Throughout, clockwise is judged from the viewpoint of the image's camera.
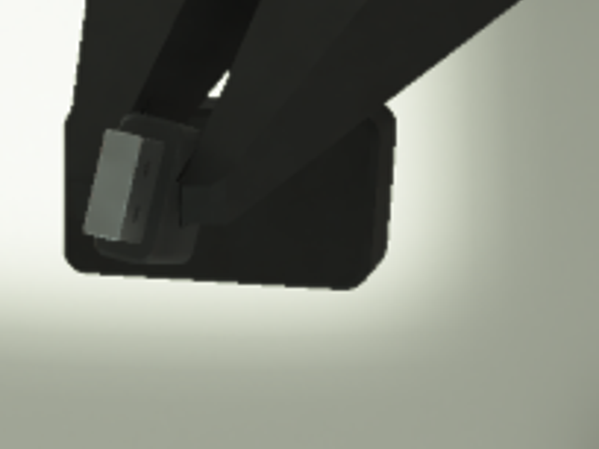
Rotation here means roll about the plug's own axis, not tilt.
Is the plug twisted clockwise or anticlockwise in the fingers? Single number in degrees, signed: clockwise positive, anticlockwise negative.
11
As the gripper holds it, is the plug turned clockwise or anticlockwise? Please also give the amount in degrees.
clockwise, 11°
